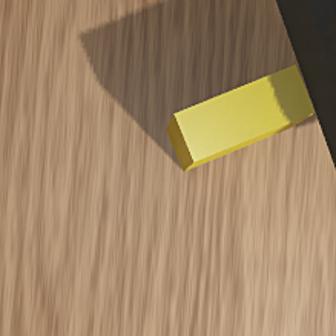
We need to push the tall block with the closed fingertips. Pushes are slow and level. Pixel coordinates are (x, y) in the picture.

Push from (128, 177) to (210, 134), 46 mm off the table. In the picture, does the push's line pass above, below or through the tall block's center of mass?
Through it

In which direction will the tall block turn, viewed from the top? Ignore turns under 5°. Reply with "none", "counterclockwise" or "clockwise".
none
